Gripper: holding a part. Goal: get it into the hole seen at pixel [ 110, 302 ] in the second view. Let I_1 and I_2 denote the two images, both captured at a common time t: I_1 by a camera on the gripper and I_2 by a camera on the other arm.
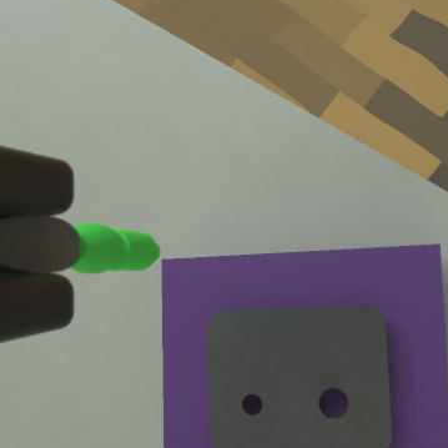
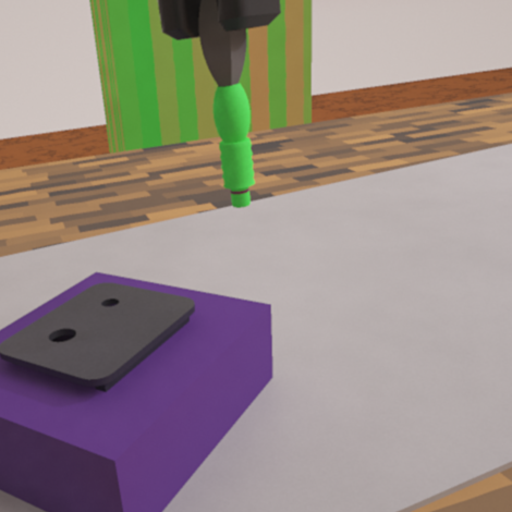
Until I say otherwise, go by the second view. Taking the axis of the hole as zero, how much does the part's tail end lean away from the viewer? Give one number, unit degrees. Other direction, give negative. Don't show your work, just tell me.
+1
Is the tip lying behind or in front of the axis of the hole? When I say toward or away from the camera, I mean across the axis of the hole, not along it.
In front
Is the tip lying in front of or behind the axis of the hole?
In front
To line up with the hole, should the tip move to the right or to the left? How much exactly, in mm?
Left, 35 mm
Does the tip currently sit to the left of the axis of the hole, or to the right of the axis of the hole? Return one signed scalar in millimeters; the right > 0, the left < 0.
+35
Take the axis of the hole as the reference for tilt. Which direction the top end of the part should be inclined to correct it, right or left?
It should be inclined to the right.
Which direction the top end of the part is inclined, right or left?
It is inclined to the left.
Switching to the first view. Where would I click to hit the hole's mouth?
(252,404)
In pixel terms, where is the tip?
(150,251)
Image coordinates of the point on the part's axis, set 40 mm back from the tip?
(12,243)
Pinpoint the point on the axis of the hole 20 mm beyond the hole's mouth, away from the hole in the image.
(224,423)
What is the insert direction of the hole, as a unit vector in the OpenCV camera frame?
[0.15, 0.10, 0.98]
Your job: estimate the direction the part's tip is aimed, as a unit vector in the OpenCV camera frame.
[0.13, 0.04, 0.99]
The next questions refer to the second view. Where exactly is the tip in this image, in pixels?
(241,205)
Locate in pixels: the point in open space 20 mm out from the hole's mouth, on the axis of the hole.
(99,232)
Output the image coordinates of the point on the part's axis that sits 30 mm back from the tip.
(227,72)
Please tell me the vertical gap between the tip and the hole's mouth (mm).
27 mm
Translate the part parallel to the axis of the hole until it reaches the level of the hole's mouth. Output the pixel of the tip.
(245,305)
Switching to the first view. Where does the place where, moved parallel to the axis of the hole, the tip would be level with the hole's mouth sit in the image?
(199,260)
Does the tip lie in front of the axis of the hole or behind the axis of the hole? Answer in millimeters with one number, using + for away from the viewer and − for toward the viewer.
+7
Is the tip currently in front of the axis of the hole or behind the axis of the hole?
Behind
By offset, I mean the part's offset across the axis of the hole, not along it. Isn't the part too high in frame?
Yes
